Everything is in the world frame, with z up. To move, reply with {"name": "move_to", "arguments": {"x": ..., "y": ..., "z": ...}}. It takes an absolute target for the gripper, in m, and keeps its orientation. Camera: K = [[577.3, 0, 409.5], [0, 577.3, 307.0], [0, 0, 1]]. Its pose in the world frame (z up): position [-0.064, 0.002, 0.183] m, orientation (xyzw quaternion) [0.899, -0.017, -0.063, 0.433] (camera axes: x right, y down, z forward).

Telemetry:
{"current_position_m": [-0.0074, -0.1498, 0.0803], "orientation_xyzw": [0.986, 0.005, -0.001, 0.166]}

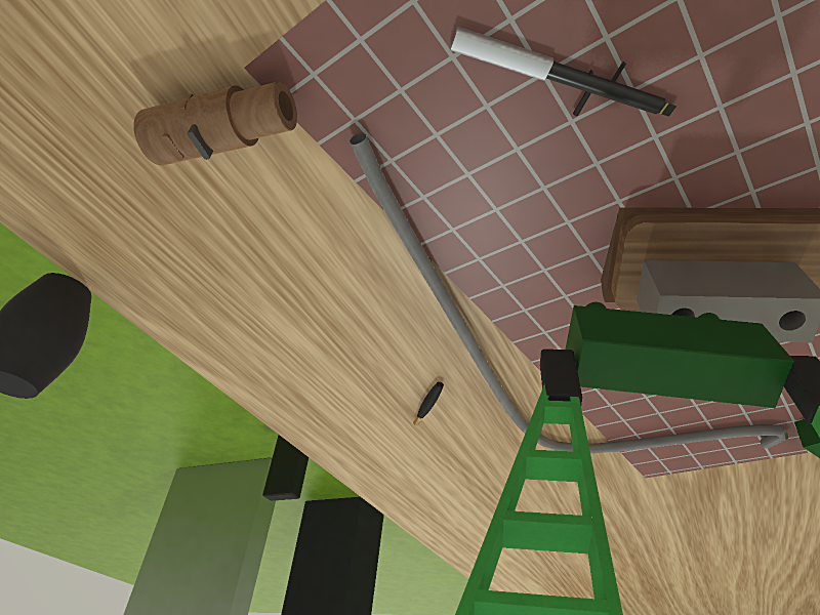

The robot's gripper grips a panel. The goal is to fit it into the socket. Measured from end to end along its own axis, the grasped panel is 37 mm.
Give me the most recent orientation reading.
[0.986, 0.005, -0.001, 0.166]

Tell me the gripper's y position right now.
-0.1498 m

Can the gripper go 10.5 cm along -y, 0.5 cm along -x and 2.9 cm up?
{"name": "move_to", "arguments": {"x": -0.0124, "y": -0.2548, "z": 0.1093}}
